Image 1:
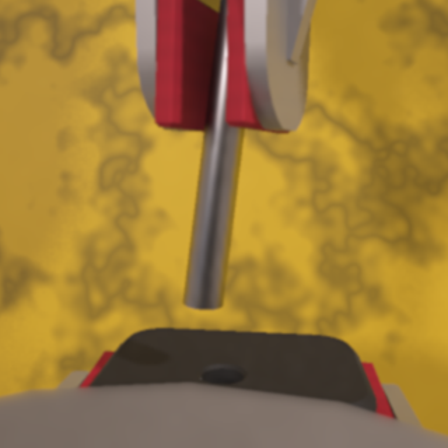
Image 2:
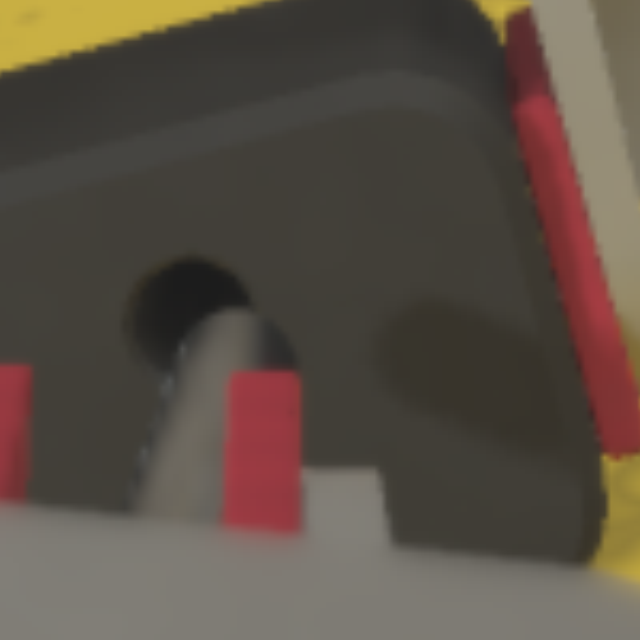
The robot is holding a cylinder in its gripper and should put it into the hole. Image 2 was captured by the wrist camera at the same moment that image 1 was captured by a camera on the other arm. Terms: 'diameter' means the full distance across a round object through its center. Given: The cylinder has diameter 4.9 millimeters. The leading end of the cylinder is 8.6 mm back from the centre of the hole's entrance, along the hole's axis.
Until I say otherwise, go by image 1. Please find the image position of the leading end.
(203, 303)
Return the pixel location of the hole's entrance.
(223, 373)
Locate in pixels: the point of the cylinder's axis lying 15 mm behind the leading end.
(218, 178)
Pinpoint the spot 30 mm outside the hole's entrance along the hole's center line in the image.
(239, 127)
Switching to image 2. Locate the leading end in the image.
(236, 372)
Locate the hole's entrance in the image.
(192, 324)
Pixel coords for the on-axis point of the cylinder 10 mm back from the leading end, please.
(199, 496)
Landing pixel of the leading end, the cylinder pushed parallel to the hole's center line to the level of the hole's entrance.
(250, 282)
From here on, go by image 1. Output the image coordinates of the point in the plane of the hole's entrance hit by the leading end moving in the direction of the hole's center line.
(198, 376)
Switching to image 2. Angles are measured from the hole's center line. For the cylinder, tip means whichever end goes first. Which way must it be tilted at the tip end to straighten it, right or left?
left
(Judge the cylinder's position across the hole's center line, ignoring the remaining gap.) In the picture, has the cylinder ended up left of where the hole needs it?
No
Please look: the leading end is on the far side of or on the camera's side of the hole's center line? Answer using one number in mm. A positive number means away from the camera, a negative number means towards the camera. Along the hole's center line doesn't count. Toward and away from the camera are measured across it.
-2.2
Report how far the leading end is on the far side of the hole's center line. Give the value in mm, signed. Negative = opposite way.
-2.2
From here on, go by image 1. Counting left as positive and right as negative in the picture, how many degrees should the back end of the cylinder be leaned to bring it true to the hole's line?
3.2°
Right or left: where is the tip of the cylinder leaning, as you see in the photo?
left
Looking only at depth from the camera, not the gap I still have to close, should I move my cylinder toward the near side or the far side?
Toward the far side.
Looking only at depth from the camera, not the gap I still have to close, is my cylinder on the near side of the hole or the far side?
It's on the near side.
